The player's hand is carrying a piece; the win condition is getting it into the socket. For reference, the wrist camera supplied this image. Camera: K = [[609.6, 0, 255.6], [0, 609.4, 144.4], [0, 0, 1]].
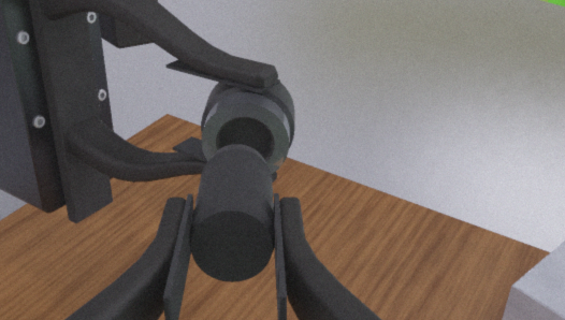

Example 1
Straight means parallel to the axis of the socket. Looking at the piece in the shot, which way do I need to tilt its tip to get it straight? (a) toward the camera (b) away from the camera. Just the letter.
a

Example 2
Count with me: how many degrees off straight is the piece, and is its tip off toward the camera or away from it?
7.1 degrees, away from the camera.

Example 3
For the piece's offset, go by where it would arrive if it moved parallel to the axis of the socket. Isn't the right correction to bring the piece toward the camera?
No

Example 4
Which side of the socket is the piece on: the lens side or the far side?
the lens side

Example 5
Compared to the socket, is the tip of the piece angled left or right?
Left.

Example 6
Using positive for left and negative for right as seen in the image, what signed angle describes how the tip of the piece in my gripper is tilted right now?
2.4°

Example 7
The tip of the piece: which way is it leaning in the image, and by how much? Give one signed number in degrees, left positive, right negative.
2.4°

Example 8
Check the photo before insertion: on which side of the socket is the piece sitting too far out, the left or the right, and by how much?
The left, 0.9 mm

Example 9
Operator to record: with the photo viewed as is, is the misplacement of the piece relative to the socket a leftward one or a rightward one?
Leftward
